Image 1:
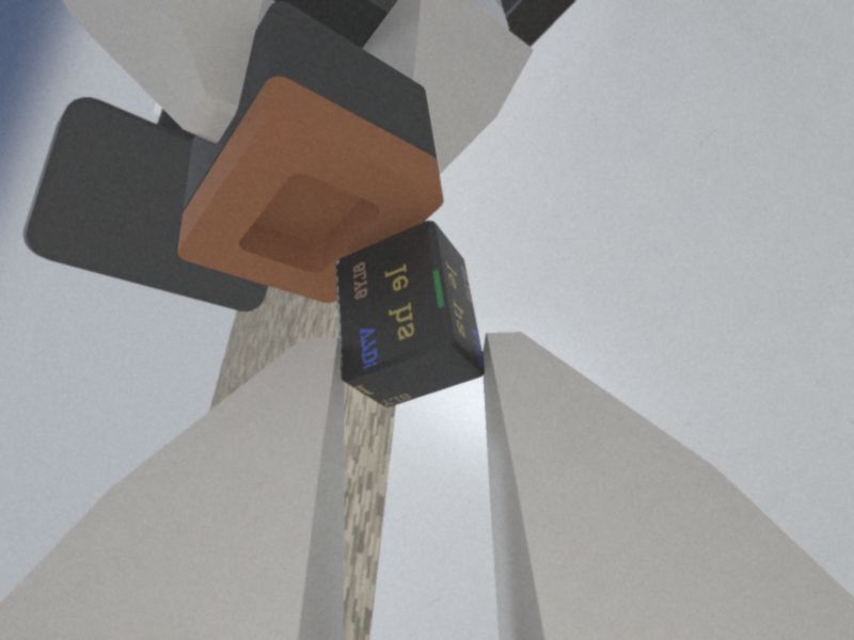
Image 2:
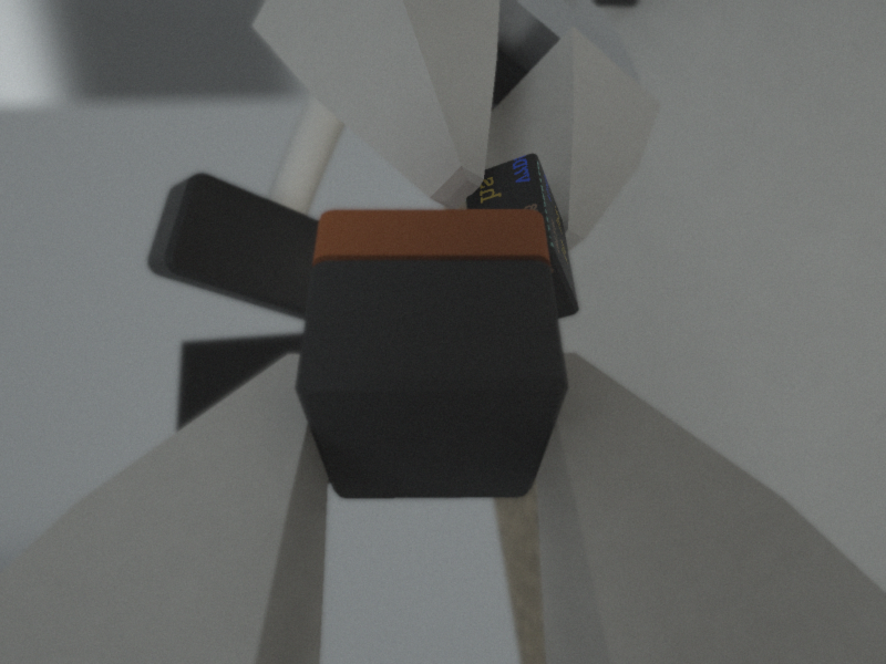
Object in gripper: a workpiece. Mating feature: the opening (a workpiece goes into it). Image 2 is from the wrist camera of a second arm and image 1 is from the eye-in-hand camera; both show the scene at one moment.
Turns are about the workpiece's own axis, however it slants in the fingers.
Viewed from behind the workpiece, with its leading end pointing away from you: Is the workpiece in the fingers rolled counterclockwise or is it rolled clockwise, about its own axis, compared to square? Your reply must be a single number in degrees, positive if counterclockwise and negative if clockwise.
27
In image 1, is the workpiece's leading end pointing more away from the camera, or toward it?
away
